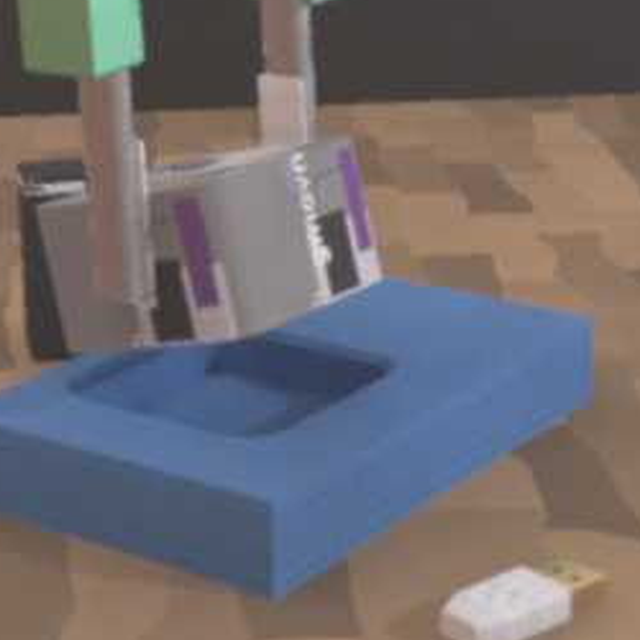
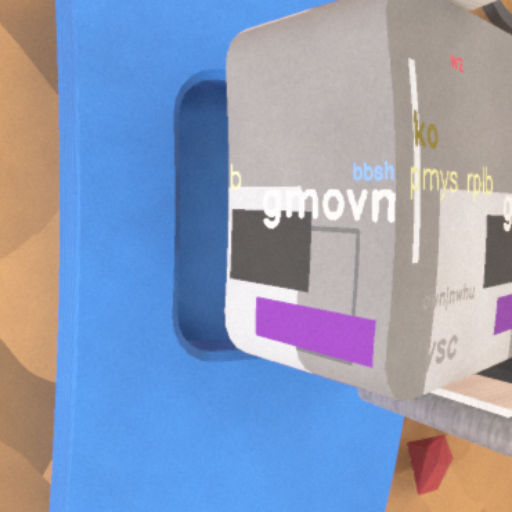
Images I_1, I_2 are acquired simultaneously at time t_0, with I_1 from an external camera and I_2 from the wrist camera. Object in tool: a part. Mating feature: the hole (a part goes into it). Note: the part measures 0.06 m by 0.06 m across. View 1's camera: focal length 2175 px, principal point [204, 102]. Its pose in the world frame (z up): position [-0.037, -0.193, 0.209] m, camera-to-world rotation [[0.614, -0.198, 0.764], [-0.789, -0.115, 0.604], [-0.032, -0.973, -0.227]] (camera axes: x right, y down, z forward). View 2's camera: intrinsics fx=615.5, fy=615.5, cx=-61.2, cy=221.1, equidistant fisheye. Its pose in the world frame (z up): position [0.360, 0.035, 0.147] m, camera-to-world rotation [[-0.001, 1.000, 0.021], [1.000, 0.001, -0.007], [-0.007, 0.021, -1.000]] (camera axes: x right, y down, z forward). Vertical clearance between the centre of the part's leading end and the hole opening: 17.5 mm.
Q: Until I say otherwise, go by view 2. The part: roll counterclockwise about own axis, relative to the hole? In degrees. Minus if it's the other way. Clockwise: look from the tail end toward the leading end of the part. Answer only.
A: 0

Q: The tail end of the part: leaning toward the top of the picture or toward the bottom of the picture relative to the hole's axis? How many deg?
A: 1° down

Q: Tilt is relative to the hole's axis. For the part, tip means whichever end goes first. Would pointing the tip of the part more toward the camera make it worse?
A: Yes

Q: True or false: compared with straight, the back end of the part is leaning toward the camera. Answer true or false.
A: false

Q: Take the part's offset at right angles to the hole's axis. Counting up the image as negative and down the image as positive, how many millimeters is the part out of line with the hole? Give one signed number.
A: -5.0 mm

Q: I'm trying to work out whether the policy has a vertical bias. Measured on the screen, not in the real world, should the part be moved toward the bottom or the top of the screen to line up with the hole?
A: Bottom

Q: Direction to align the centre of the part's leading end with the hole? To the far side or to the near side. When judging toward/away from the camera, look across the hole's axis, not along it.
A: far side

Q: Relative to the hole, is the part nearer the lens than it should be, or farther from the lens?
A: Nearer
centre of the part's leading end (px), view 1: [225, 314]
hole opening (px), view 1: [231, 374]
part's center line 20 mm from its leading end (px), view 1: [207, 234]
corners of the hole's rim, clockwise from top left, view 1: [56, 387], [209, 319], [402, 362], [256, 440]
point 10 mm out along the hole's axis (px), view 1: [229, 336]
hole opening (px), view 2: [300, 216]
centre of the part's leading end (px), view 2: [334, 192]
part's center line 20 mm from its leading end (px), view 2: [413, 193]
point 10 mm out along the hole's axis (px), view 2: [324, 216]
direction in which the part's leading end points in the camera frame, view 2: [-0.25, -0.04, 0.97]
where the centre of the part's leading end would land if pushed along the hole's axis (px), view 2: [290, 194]
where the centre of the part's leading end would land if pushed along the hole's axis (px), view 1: [228, 383]

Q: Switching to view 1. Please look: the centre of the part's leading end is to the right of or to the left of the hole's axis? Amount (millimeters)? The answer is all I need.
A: 0.8 mm left
